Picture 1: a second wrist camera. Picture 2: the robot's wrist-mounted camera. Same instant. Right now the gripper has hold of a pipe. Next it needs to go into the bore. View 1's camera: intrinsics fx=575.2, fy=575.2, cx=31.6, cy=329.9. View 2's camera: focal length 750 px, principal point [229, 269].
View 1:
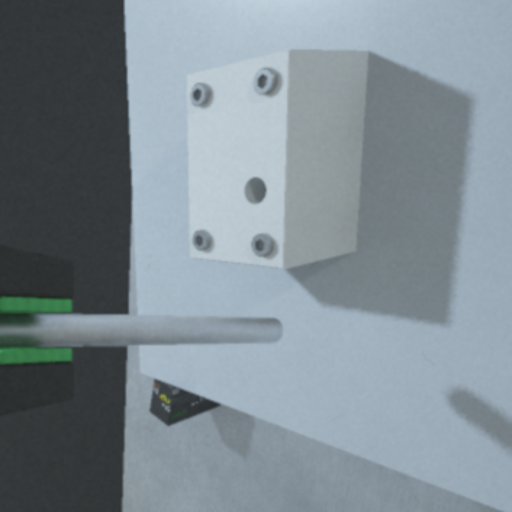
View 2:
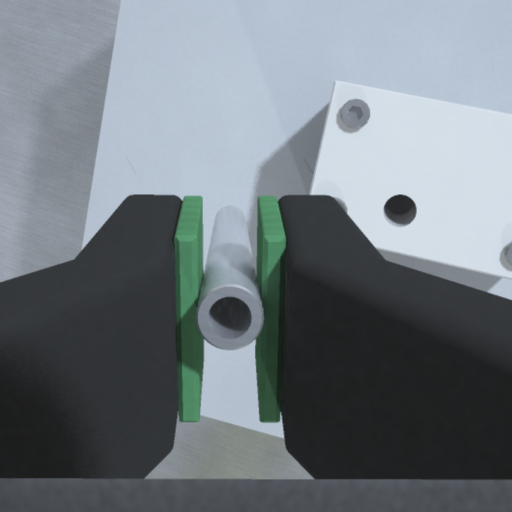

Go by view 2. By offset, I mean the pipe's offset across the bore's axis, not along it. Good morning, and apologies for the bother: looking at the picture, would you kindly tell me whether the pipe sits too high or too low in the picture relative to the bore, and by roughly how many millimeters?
Too low, by 2 mm

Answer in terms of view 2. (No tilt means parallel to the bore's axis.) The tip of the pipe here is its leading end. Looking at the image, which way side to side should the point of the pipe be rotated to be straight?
Right

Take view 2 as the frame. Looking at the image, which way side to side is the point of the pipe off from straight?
Left

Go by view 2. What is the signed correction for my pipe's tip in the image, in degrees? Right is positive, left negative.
12°

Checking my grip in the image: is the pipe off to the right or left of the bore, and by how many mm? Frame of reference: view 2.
Left, 33 mm
